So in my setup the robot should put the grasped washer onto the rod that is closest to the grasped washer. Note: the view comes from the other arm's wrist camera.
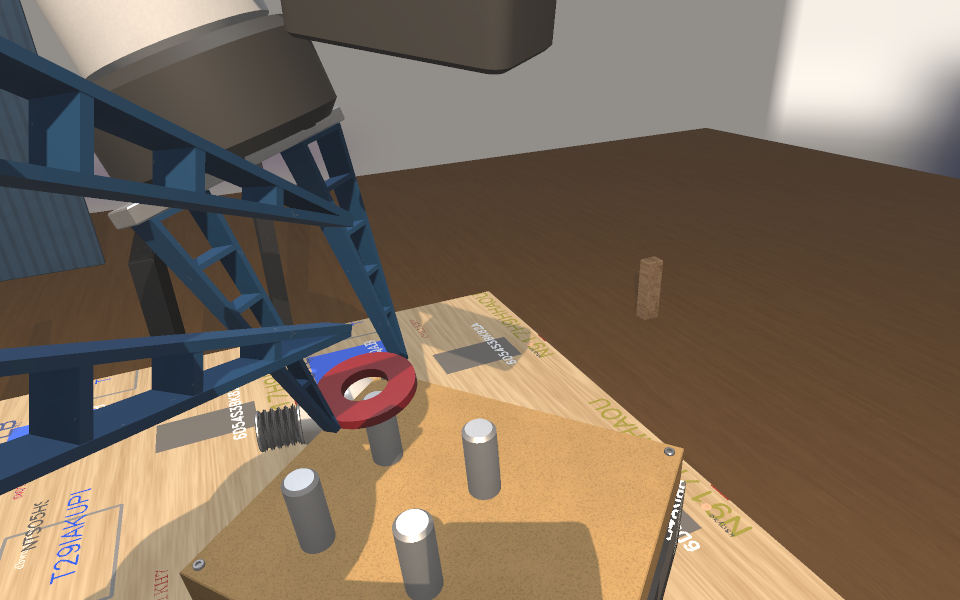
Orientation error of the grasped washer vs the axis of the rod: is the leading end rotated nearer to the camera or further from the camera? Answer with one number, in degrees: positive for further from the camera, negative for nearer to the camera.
+1.8
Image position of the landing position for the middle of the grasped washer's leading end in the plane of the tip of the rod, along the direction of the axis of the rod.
[367, 396]
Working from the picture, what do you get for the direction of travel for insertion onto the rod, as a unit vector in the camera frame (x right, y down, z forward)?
[0.08, 0.86, 0.50]
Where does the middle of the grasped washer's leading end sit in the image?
[367, 392]
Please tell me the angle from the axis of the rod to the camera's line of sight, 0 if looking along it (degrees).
52.4
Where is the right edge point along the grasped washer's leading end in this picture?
[416, 377]
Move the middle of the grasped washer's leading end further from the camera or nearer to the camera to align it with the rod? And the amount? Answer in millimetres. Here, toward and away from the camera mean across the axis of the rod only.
3.4 mm nearer
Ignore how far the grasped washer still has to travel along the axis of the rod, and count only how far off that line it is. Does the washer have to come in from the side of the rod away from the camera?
Yes
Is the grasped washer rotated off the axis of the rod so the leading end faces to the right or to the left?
right
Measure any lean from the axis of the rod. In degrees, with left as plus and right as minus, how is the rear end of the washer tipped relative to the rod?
+4.5°
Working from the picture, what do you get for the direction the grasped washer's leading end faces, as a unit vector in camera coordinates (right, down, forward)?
[0.14, 0.83, 0.54]
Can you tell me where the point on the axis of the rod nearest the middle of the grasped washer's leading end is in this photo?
[375, 395]
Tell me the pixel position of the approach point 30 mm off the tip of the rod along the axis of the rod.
[364, 342]
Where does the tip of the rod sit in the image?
[376, 398]
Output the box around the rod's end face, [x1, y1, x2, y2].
[363, 390, 388, 407]
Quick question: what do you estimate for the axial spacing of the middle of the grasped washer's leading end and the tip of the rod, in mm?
2.0
